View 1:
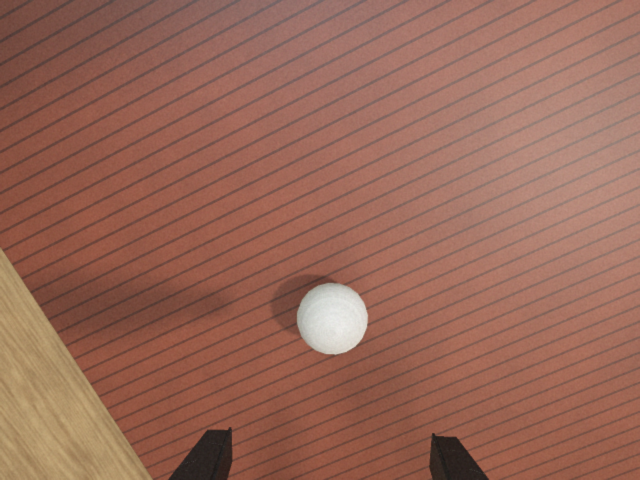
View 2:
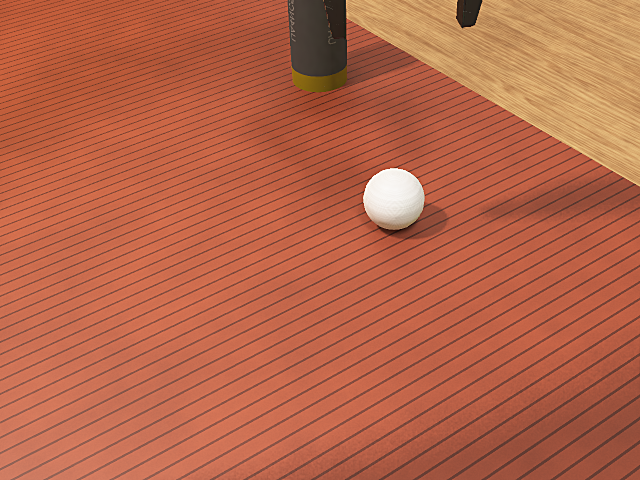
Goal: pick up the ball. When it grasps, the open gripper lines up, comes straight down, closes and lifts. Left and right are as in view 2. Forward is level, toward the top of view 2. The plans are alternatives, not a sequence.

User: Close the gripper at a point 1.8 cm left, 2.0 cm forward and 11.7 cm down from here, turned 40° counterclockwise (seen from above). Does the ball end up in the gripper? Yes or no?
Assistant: No

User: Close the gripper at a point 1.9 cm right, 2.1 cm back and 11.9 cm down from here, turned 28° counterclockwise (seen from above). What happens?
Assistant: The fingers miss it, and close on air.

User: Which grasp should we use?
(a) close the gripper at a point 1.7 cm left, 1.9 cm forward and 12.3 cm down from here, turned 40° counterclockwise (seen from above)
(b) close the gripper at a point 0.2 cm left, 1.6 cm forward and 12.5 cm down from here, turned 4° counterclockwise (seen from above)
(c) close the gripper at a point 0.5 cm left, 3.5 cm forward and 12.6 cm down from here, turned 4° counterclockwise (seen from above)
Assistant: (b)
